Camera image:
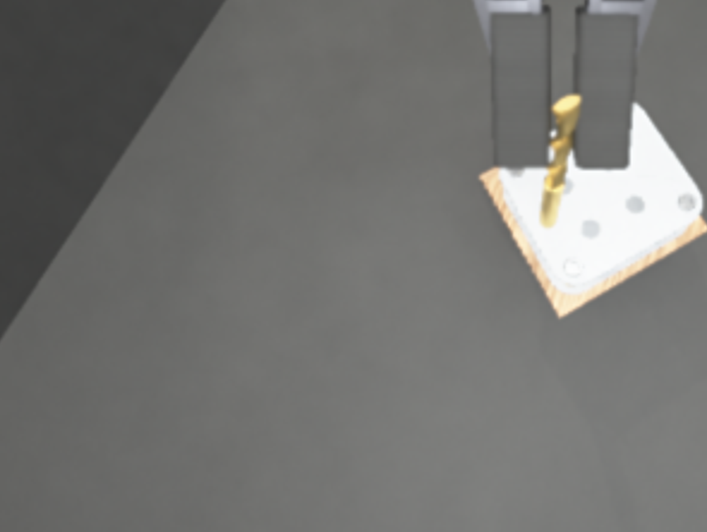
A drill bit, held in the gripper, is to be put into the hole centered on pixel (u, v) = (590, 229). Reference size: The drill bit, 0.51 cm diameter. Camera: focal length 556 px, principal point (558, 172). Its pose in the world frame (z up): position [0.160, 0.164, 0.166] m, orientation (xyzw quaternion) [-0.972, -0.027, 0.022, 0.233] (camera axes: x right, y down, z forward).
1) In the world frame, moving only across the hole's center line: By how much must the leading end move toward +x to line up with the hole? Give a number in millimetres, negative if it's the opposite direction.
12
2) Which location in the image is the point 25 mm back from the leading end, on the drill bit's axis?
(553, 187)
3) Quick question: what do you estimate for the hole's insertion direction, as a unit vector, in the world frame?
[-0.07, 0.10, -0.99]
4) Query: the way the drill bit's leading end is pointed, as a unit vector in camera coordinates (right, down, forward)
[-0.07, 0.40, 0.91]
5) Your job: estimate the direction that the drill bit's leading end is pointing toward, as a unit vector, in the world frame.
[-0.10, 0.05, -0.99]
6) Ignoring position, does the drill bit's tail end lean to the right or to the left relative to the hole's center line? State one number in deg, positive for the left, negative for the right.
-2
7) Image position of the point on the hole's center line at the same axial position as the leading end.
(590, 228)
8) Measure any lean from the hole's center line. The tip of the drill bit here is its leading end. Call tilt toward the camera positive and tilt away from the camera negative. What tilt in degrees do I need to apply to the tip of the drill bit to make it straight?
-3°
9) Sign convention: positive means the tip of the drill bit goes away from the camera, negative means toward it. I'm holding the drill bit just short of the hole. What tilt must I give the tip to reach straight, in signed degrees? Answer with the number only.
3
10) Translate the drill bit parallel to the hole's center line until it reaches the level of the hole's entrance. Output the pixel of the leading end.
(547, 221)
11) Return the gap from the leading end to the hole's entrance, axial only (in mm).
1 mm
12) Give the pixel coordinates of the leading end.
(547, 220)
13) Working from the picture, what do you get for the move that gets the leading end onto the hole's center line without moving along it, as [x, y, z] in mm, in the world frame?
[12.2, -1.3, -1.0]
